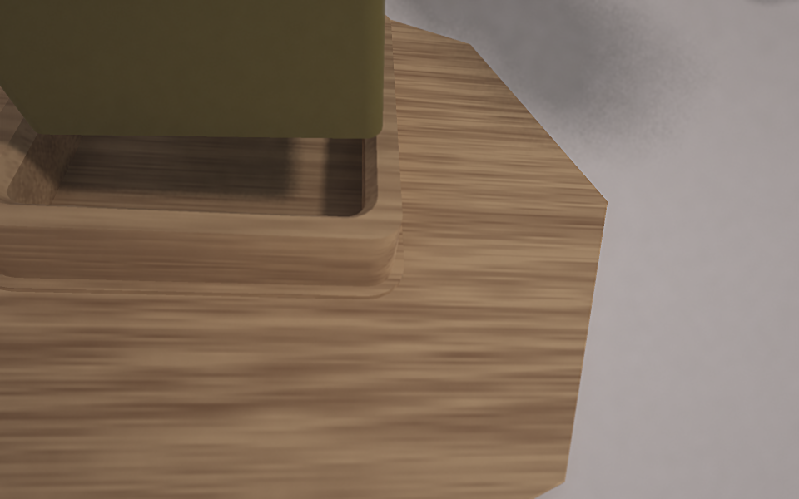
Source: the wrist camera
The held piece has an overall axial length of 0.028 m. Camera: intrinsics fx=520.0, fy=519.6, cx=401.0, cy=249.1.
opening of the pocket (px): (217, 90)
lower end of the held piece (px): (233, 30)
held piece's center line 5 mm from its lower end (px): (227, 5)
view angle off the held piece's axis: 56°
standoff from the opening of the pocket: 8 mm
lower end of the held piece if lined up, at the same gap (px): (209, 52)
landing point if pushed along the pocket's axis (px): (239, 67)

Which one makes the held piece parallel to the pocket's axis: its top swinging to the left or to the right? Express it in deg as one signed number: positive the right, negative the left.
5

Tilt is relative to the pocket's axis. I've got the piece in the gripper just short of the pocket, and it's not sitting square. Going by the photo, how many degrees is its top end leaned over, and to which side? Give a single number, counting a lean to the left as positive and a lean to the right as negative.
5°

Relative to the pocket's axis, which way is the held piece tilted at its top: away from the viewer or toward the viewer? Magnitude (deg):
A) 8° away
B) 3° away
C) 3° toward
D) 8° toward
C

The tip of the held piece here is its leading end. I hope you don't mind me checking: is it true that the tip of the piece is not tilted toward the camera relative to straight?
Yes

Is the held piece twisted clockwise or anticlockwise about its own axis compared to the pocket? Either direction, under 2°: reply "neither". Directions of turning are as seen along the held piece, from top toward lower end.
neither

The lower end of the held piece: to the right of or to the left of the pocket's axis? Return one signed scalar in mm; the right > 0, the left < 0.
5

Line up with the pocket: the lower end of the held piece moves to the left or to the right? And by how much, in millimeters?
5 mm left

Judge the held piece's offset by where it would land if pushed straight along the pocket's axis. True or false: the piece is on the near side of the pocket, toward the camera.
False

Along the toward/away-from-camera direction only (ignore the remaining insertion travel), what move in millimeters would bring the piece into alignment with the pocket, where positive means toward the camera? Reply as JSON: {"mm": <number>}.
{"mm": 7}
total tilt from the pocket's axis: 6°
